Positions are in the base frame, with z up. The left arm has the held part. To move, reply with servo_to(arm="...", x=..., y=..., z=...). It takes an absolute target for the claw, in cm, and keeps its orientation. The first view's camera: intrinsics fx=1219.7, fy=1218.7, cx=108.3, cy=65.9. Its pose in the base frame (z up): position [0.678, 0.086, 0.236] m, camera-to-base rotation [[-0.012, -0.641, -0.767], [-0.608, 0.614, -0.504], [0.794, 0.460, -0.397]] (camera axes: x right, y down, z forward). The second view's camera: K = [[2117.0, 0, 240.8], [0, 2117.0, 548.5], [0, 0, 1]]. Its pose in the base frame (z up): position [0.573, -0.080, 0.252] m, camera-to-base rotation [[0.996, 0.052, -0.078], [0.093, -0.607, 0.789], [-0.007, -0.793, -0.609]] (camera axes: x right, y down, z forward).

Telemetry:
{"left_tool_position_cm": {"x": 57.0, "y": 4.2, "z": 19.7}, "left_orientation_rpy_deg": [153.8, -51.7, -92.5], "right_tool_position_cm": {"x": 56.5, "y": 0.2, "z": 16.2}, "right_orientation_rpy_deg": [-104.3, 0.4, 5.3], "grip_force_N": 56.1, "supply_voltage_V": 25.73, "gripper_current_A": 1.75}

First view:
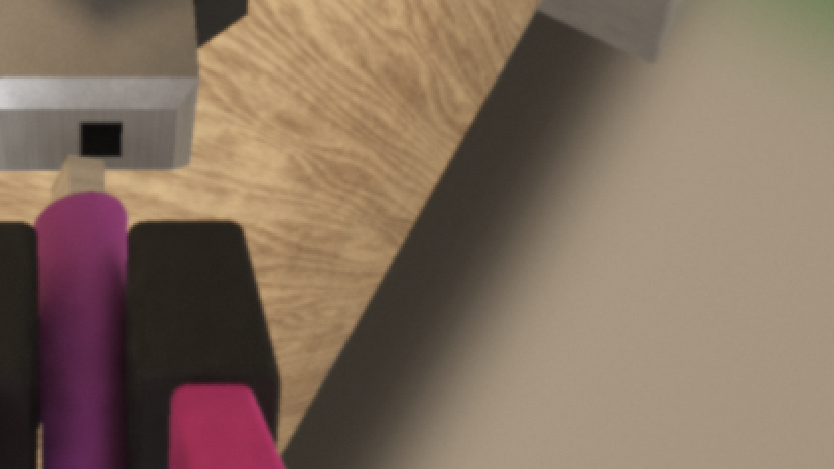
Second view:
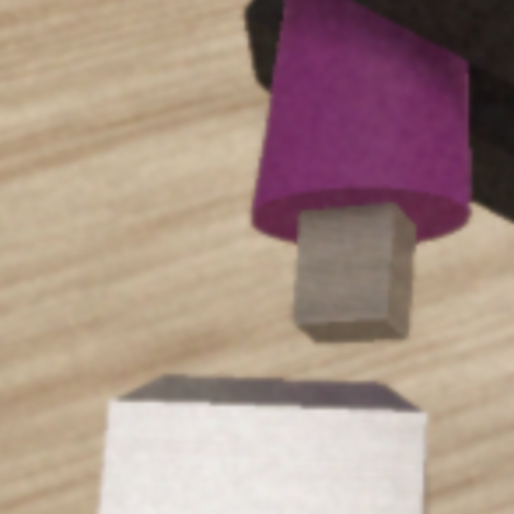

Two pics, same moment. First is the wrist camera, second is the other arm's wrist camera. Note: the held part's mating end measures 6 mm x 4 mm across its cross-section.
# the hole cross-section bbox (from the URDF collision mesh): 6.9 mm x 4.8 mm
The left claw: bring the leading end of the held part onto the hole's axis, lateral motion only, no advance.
servo_to(arm="left", x=56.7, y=4.0, z=19.9)

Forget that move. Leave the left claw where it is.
servo_to(arm="left", x=57.0, y=4.2, z=19.7)

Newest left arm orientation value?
[153.8, -51.7, -92.5]
